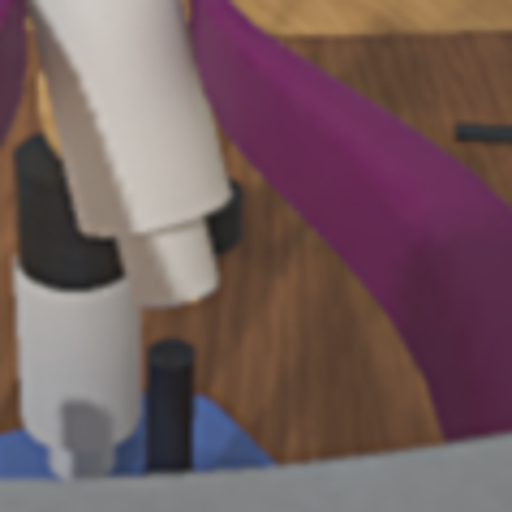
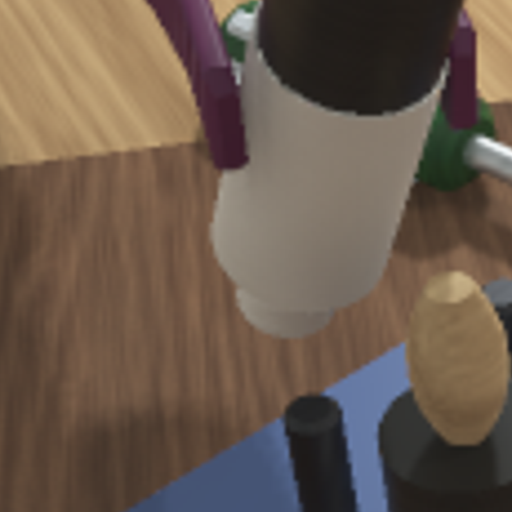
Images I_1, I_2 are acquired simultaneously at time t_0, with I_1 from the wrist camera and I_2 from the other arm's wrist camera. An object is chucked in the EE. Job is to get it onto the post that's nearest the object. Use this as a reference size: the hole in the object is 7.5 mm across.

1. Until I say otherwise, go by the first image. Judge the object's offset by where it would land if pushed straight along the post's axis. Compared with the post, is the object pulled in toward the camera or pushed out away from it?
Pulled in
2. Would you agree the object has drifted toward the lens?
Yes
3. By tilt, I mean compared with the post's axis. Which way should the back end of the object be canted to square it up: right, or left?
It should be canted right.
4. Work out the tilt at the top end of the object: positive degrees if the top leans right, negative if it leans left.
-14°
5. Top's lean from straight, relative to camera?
18° away from the camera.
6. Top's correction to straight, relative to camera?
18° toward the camera.
